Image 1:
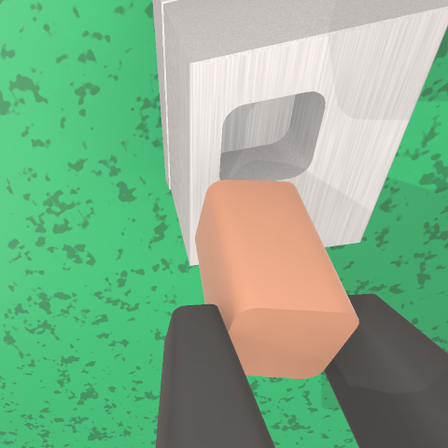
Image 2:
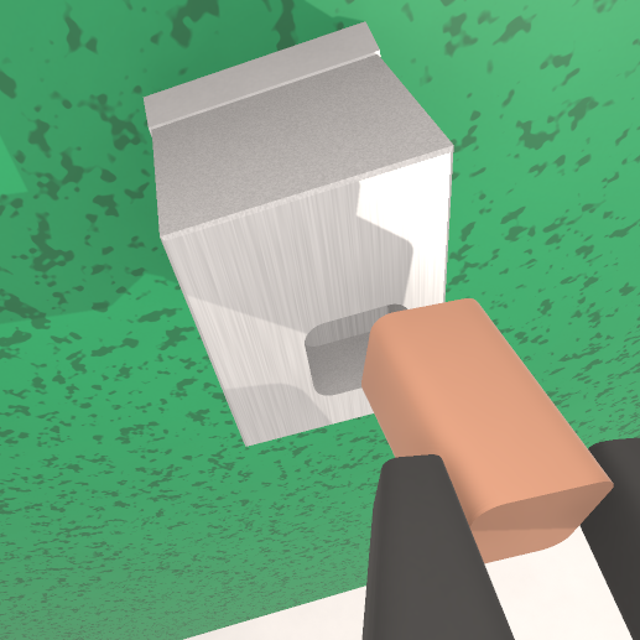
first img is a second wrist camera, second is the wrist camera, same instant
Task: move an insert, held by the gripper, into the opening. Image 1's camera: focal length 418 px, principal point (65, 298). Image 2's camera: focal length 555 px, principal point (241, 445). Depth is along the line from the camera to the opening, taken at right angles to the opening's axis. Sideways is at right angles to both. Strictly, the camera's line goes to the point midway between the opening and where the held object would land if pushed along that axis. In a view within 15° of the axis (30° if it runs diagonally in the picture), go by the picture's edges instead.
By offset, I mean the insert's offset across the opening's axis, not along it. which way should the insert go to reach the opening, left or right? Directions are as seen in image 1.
right

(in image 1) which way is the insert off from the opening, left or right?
left

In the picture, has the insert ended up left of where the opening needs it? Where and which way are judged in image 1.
Yes

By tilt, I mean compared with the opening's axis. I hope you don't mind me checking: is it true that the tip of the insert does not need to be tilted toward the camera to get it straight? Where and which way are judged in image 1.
No

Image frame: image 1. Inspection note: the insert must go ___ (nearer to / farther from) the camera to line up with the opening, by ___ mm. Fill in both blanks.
Nearer to, 4.4 mm

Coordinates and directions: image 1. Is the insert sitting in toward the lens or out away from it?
out

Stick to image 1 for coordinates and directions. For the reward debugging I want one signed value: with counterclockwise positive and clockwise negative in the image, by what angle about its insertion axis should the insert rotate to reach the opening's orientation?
10.7°

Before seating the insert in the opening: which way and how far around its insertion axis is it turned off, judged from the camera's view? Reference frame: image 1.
clockwise 10.7°

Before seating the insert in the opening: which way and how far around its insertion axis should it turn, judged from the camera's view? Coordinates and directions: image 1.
counterclockwise 10.7°

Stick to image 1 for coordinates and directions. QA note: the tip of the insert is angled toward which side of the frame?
Right

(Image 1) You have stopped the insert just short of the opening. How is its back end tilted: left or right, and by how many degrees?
Left, 3.0°

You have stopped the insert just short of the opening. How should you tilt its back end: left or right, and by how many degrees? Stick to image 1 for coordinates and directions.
Right, 3.0°
